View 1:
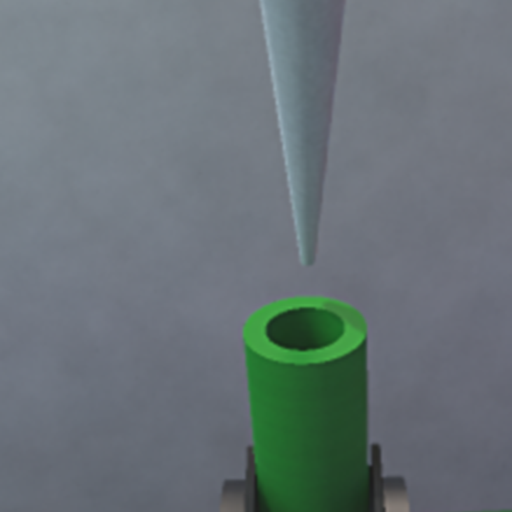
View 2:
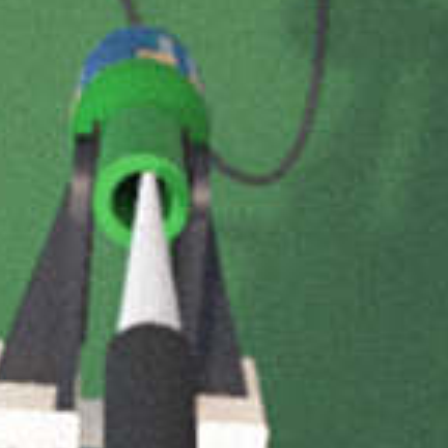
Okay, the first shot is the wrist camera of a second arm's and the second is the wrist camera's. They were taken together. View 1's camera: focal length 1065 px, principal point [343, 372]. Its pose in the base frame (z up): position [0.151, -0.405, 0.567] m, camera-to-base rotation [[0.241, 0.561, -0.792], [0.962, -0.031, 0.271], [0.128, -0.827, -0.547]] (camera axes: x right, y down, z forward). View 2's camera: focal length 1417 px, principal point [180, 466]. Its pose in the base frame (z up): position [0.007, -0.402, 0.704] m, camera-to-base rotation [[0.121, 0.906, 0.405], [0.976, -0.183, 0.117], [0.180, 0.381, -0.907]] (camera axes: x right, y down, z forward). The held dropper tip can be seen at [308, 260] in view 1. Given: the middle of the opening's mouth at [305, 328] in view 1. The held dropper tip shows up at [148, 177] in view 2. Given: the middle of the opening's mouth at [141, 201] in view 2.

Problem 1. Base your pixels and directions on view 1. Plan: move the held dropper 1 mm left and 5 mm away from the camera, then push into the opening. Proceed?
Not yet. That move goes the wrong way. Swing the held dropper's tail end 19.8 degrees away from the camera, pivoting on its tip. Move the held dropper 1 mm left and 5 mm toward the camera. Then push it straight in.
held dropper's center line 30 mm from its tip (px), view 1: [303, 35]
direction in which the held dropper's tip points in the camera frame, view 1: [-0.01, 0.57, 0.82]
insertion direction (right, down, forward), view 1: [0.02, 0.82, 0.58]
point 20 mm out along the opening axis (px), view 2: [141, 236]
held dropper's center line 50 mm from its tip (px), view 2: [150, 417]
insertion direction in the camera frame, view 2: [-0.03, -0.40, 0.92]
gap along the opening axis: 6 mm
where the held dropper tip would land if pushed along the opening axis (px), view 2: [148, 168]
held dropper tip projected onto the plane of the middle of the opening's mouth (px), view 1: [310, 305]

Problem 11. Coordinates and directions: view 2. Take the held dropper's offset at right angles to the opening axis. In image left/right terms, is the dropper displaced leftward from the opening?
No

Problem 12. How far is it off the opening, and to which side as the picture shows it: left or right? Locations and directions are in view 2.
1 mm to the right
